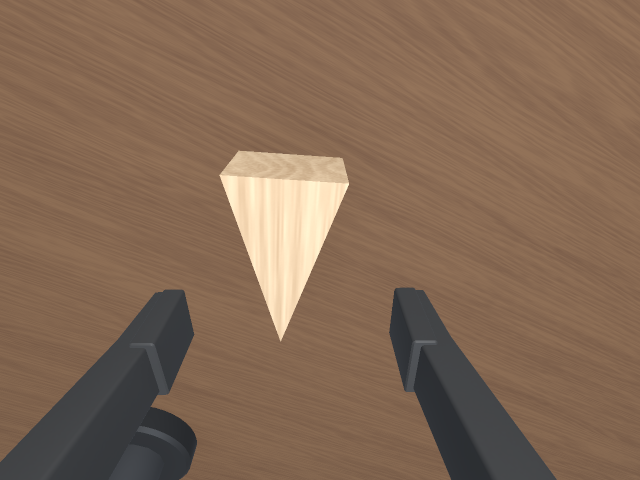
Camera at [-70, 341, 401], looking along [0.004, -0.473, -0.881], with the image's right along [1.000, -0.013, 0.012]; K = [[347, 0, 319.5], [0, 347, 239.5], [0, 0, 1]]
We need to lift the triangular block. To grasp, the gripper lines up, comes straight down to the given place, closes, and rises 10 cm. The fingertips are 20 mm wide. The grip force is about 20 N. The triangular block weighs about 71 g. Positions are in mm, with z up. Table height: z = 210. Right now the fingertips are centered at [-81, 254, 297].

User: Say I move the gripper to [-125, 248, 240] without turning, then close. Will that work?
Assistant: No.

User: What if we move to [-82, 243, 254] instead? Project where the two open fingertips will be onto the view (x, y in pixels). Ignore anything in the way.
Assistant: [219, 273] and [371, 272]

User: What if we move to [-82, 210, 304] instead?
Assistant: [203, 406] and [385, 404]
